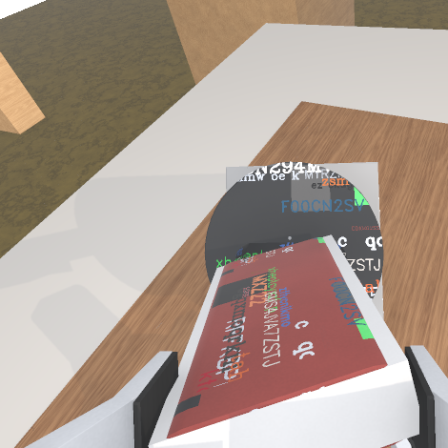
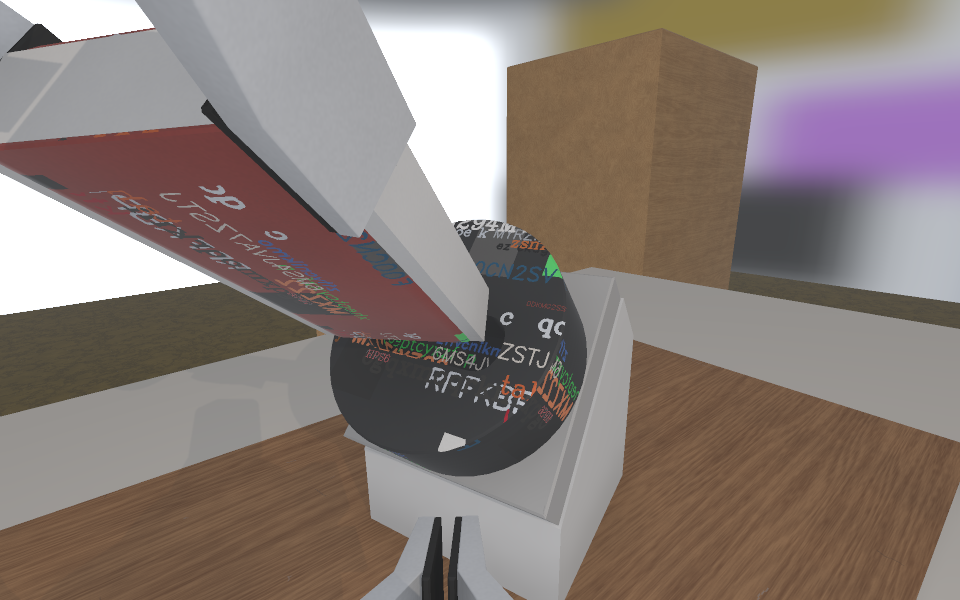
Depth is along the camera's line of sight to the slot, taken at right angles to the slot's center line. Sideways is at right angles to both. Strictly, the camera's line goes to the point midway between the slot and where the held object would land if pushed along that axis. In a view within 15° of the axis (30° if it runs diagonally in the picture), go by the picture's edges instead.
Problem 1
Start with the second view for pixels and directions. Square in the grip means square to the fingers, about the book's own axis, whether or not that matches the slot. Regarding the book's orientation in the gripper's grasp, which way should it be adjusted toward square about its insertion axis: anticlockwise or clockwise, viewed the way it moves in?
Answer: Clockwise
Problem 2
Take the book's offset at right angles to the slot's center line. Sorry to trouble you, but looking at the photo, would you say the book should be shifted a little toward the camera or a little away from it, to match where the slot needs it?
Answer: toward
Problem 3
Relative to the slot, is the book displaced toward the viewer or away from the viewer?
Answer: Away from the viewer
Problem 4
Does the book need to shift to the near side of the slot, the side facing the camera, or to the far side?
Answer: near
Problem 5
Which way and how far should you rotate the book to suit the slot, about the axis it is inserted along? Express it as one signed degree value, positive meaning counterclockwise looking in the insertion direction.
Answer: -13°
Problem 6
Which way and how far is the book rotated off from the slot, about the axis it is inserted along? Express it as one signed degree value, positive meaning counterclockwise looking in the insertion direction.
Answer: +13°
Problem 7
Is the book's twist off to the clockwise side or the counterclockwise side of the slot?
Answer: counterclockwise
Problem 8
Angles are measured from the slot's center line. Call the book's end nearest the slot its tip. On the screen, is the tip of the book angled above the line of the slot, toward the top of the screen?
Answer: Yes
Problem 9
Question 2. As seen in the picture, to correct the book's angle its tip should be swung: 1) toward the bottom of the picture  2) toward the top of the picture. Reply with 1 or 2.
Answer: 1
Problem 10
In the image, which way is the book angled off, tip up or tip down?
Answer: Tip up
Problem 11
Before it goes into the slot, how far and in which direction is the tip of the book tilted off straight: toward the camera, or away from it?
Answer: 16° away from the camera
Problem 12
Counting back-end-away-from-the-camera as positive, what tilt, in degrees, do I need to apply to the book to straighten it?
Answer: 16 degrees
